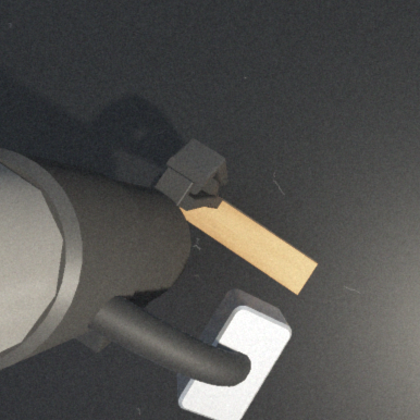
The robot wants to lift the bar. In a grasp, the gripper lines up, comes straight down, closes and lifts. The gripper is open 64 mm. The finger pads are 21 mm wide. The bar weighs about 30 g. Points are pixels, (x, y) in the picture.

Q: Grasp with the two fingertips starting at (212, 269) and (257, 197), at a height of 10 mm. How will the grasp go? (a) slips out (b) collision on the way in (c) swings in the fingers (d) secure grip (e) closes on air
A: d
